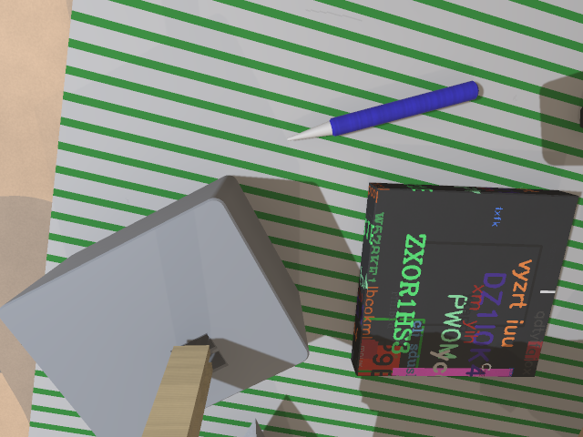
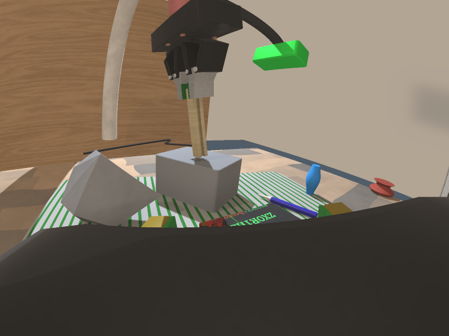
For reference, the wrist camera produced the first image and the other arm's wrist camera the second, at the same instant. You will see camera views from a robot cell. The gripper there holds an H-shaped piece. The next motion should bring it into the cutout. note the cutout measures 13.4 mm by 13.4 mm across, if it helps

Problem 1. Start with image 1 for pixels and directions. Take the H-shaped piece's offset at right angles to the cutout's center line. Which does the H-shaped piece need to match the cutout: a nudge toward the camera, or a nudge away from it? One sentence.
It needs a nudge away from the camera.

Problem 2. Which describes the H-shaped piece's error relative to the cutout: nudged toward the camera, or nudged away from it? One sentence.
It's nudged toward the camera.

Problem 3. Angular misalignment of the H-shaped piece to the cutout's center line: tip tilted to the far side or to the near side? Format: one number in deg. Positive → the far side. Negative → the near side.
-11

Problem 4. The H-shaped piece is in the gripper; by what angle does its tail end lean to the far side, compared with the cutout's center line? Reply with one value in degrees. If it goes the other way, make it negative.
11

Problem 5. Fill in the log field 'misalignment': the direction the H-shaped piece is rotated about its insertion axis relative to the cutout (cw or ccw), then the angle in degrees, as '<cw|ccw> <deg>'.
cw 25

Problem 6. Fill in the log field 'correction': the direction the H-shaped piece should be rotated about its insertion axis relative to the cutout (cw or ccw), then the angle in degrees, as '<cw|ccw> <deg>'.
ccw 25
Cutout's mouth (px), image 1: (199, 358)
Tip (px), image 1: (193, 358)
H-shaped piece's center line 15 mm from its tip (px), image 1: (183, 396)
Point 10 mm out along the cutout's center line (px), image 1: (194, 376)
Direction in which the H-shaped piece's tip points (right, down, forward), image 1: [-0.01, -0.44, 0.90]
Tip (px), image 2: (200, 155)
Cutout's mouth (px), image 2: (198, 159)
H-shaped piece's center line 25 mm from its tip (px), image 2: (197, 134)
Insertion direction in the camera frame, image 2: [-0.11, 0.95, 0.30]
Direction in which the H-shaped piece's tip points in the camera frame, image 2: [0.07, 0.93, 0.37]
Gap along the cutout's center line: 3.8 mm
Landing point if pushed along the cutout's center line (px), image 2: (200, 159)
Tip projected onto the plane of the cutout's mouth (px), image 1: (195, 352)
